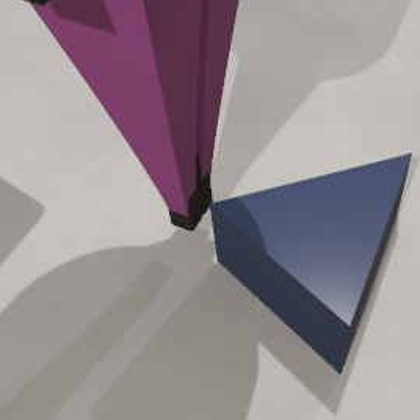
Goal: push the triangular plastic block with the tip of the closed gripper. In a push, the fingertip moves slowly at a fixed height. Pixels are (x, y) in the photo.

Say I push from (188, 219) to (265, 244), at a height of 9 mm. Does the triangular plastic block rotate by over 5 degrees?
Yes
